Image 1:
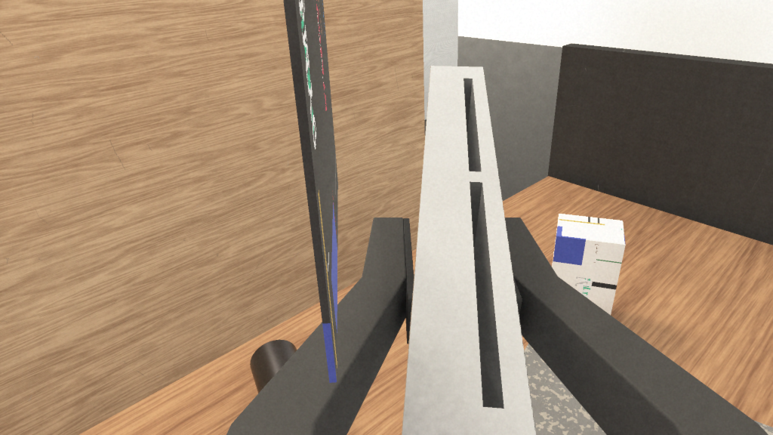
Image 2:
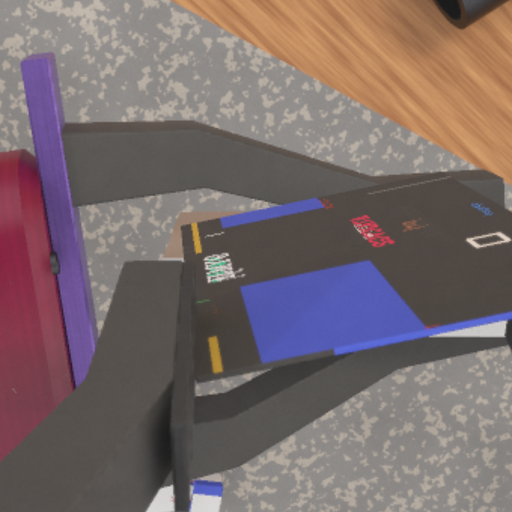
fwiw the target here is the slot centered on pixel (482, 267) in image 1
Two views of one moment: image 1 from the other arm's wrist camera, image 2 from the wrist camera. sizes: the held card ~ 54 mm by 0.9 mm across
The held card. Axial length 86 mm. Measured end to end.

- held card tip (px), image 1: (335, 256)
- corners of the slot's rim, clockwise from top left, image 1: (469, 181), (482, 182), (504, 408), (482, 406)
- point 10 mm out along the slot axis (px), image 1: (488, 224)
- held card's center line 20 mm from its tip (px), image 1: (324, 148)
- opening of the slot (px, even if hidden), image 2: (332, 313)
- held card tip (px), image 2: (311, 200)
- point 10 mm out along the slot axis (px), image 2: (336, 328)
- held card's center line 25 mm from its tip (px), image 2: (332, 226)
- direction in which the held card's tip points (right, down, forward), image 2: [-0.04, -0.25, 0.97]
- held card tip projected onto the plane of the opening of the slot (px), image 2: (310, 195)
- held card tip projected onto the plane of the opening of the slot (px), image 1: (337, 278)
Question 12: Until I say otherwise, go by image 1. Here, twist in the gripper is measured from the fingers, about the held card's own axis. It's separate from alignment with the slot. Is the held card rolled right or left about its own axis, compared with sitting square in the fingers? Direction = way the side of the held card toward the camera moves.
right
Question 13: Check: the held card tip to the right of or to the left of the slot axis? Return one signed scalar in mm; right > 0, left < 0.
-26
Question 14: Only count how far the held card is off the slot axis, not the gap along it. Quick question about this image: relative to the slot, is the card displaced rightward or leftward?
It's displaced leftward.
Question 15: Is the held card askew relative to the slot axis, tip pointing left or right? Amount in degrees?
0.7° right
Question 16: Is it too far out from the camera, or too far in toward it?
Too far in toward the camera, 4 mm.
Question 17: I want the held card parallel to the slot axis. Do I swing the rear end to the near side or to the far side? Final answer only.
near side
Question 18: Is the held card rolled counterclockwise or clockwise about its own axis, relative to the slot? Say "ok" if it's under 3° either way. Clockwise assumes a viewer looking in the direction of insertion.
counterclockwise
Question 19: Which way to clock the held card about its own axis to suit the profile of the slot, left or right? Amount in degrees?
10.4° left
